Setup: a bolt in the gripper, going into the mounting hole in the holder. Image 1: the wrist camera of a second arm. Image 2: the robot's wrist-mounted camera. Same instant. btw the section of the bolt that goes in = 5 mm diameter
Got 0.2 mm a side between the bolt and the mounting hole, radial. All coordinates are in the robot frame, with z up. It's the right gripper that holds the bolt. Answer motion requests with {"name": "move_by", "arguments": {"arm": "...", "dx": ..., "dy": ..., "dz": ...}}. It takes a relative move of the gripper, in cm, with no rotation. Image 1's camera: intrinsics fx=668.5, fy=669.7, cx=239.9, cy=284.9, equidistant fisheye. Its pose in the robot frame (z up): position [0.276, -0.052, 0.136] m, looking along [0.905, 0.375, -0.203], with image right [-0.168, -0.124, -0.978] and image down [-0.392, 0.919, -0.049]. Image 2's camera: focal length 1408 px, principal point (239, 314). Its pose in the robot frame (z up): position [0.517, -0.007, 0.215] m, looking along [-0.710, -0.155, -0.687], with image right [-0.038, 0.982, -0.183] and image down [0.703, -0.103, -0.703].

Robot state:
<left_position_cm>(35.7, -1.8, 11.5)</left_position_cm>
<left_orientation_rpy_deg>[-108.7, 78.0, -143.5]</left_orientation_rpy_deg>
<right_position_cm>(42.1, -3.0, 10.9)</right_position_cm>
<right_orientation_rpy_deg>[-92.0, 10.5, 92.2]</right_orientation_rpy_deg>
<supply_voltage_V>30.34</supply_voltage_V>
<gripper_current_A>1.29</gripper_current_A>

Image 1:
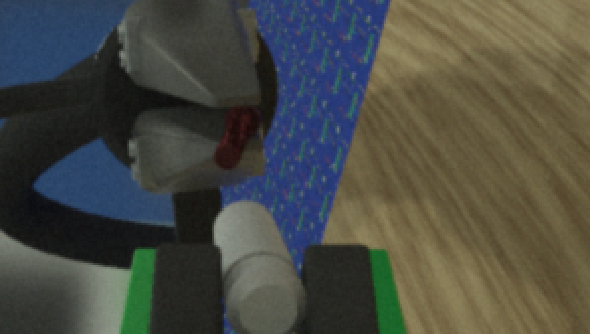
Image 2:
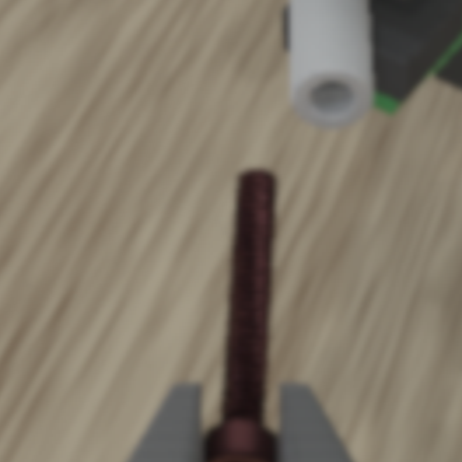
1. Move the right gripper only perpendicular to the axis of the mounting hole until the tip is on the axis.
{"name": "move_by", "arguments": {"arm": "right", "dx": 0.0, "dy": 0.9, "dz": -0.3}}

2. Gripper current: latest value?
1.29 A

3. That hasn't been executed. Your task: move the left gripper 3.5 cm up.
{"name": "move_by", "arguments": {"arm": "left", "dx": 0.0, "dy": 0.0, "dz": 3.5}}
